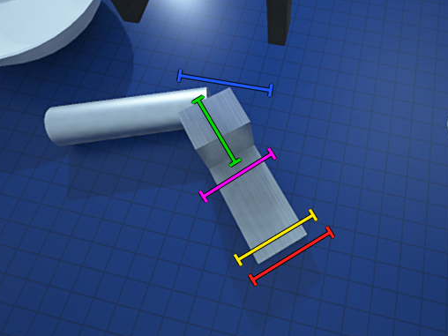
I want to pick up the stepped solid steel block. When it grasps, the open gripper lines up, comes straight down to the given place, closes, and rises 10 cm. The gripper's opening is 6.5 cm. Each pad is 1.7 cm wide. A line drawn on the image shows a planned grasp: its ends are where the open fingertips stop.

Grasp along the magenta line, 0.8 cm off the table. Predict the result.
It's held firmly, and lifts cleanly.
